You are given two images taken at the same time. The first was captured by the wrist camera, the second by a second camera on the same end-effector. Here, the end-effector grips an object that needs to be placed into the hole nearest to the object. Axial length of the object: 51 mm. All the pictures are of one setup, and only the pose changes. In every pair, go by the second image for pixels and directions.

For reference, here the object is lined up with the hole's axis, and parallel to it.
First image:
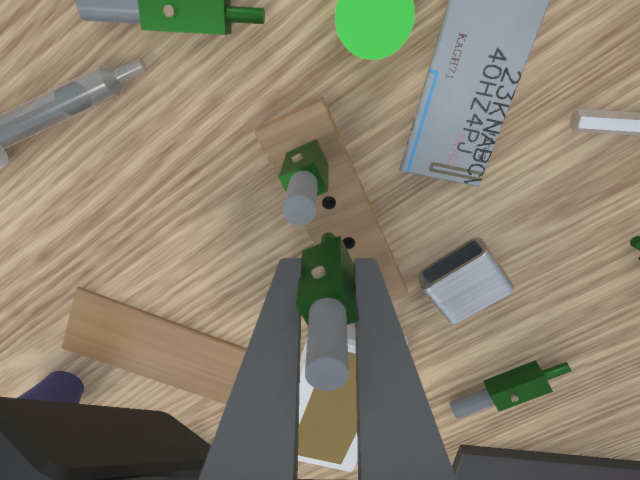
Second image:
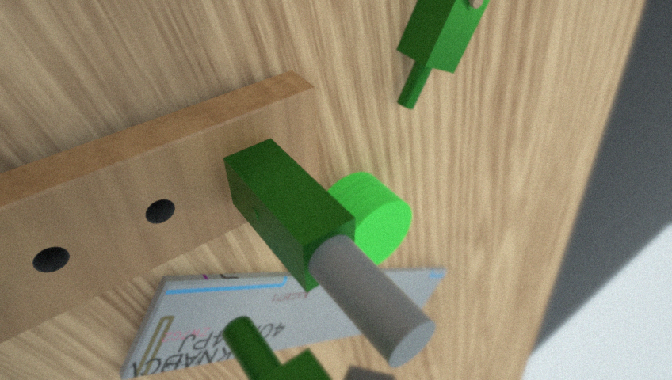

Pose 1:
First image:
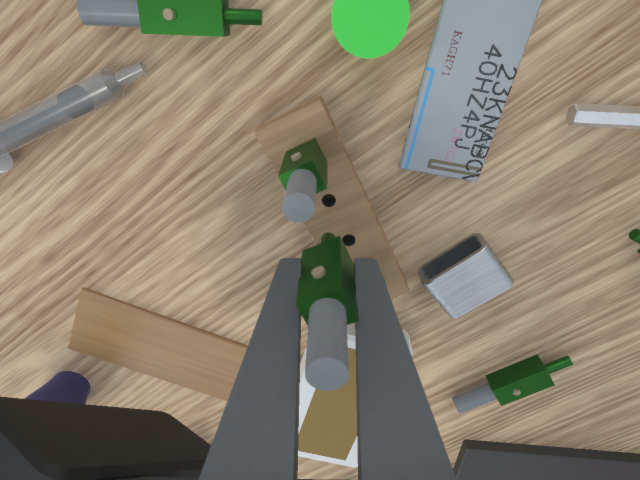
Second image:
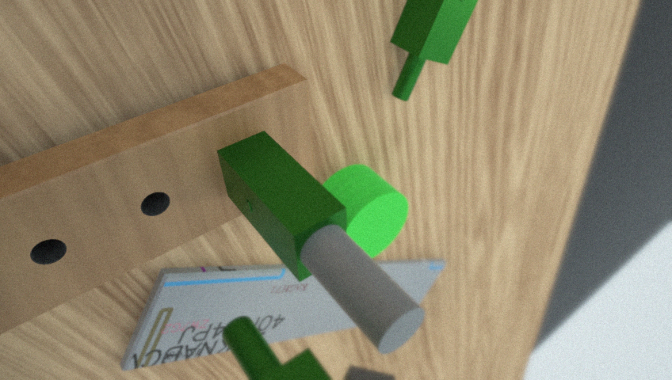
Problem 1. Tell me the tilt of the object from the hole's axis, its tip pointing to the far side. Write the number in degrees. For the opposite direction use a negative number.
0
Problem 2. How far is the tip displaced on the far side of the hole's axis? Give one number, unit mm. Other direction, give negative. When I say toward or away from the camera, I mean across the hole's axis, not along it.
0.1
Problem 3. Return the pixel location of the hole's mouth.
(155, 204)
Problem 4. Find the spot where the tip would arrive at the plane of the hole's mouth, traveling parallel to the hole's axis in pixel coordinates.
(155, 204)
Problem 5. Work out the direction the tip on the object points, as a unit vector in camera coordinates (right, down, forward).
[-0.59, -0.54, 0.60]

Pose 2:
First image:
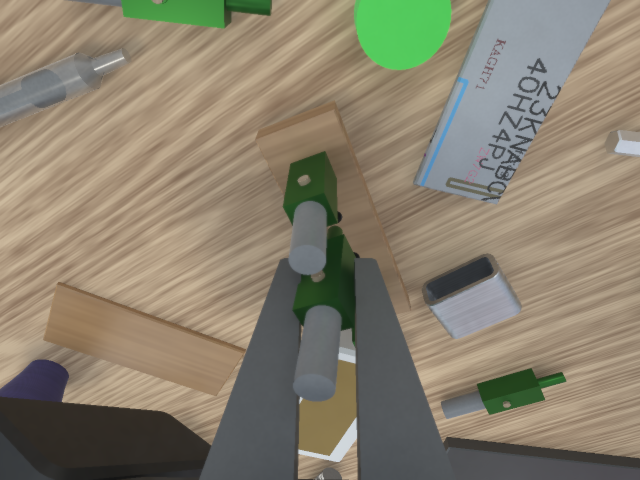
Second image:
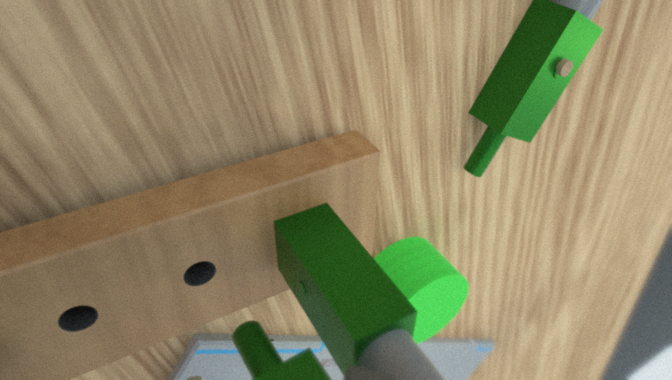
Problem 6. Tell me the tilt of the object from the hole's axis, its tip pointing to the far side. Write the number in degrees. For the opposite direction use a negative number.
4
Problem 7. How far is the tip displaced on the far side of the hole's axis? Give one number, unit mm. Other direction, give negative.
1.4
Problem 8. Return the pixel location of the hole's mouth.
(200, 273)
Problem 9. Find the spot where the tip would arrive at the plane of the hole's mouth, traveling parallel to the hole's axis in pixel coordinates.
(217, 272)
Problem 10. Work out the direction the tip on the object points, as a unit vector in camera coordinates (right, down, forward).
[-0.52, -0.48, 0.71]
